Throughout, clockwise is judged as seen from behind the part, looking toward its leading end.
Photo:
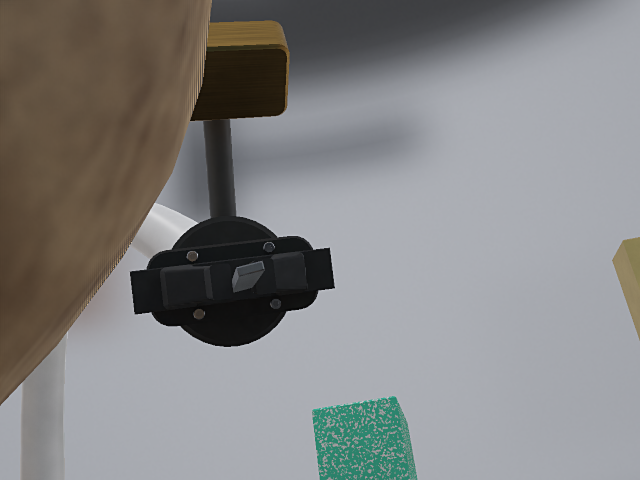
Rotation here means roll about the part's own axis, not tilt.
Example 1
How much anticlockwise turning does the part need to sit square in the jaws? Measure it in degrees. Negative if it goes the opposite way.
+8

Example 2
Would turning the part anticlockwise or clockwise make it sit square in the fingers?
anticlockwise
